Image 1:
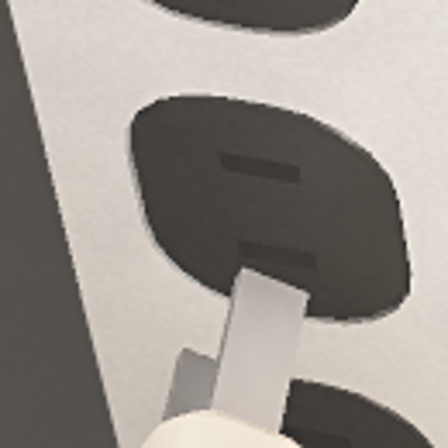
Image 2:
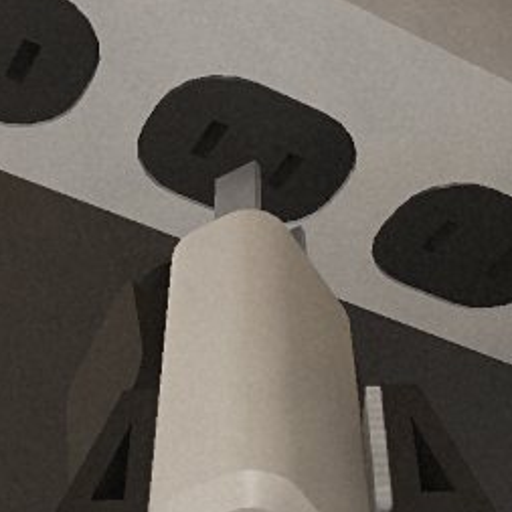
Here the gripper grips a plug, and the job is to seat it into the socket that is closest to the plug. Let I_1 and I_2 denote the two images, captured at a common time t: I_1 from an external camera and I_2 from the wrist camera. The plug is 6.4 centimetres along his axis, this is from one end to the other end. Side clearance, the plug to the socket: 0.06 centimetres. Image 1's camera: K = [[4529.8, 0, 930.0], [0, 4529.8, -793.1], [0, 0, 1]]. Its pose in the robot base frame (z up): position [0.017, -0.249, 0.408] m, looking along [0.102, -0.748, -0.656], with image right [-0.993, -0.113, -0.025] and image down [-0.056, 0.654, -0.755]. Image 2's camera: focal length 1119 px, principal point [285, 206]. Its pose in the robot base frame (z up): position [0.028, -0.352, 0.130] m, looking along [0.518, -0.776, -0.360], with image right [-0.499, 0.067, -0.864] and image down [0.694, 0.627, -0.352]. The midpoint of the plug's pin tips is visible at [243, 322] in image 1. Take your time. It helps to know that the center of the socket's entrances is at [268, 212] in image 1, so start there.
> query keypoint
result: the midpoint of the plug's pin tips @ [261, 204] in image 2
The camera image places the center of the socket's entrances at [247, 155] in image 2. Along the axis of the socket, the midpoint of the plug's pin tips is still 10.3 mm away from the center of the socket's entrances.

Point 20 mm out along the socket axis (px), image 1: [191, 400]
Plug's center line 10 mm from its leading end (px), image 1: [222, 414]
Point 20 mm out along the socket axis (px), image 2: [245, 255]
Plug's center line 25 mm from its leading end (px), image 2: [263, 318]
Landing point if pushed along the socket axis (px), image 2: [261, 156]
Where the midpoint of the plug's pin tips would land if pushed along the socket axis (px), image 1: [282, 226]
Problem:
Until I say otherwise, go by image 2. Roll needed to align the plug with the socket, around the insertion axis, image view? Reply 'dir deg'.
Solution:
ccw 30
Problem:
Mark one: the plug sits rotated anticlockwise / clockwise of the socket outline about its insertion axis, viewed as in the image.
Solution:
clockwise
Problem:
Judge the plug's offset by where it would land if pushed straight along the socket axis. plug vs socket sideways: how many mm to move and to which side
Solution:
2.1 mm, left
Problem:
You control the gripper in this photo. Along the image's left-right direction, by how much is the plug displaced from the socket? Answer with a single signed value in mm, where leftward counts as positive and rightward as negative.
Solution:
-2.1 mm
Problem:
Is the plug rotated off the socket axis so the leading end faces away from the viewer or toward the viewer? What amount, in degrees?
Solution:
11° away
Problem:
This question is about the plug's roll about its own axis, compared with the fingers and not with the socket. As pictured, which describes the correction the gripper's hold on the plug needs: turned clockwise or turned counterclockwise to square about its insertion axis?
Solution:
It needs to be turned clockwise.
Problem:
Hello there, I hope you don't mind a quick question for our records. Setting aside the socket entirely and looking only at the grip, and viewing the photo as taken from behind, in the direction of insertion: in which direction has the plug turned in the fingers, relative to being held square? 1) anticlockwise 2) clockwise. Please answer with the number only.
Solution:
1
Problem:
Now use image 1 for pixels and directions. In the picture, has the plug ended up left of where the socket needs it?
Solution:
No
